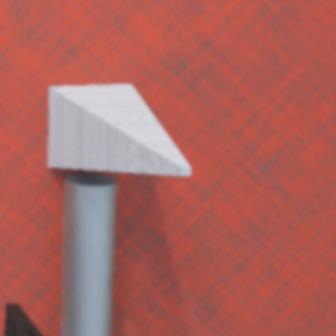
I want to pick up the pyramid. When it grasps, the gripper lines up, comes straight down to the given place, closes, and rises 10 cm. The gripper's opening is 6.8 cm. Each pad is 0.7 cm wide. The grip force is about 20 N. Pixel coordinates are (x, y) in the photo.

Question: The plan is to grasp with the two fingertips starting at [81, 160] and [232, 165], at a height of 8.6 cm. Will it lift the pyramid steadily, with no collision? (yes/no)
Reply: yes
